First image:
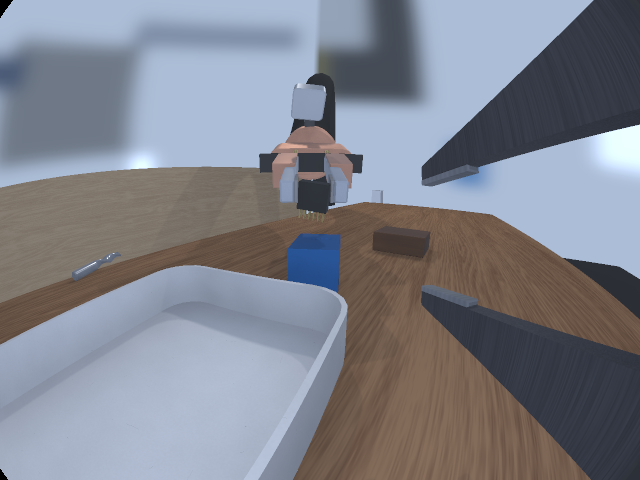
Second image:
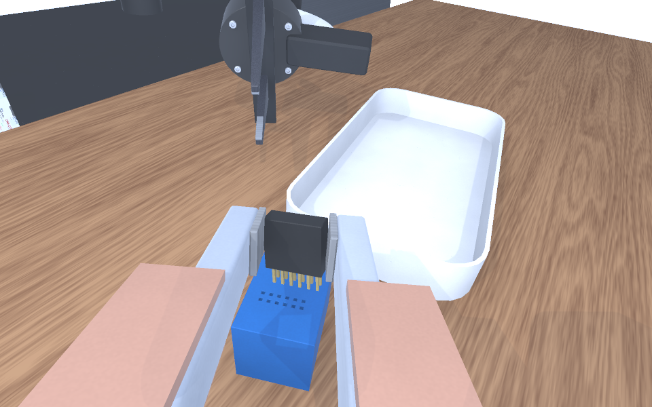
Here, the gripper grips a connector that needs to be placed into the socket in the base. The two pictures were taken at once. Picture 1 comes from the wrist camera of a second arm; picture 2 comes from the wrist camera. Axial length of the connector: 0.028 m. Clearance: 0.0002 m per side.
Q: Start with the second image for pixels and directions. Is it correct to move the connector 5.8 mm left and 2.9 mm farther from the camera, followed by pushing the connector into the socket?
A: No. Tilt the connector's top 4° right and 14° closer to the camera, pivoting on its lower end. Roll it 7° counterclockwise, as seen from its top. Then make that move, and push it straight in.
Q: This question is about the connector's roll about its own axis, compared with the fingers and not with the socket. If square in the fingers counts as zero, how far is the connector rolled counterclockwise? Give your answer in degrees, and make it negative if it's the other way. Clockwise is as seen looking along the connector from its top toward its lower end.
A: -17
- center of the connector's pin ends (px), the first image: (311, 218)
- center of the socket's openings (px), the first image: (319, 238)
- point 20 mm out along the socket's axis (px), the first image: (319, 212)
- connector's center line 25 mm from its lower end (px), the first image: (314, 186)
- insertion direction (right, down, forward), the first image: [-0.02, 0.97, 0.24]
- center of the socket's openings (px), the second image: (282, 300)
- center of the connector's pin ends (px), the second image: (297, 283)
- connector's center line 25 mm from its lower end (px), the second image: (295, 226)
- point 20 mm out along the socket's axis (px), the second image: (283, 267)
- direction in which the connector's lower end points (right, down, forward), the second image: [0.00, 0.91, 0.43]
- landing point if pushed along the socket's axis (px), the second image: (295, 306)
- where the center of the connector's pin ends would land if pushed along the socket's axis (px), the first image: (311, 237)
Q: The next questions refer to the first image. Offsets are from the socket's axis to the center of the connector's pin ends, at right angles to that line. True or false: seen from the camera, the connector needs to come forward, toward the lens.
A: True
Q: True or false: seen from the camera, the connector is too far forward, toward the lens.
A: False
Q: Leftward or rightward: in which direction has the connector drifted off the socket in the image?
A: Leftward
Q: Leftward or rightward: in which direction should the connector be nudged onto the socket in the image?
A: Rightward
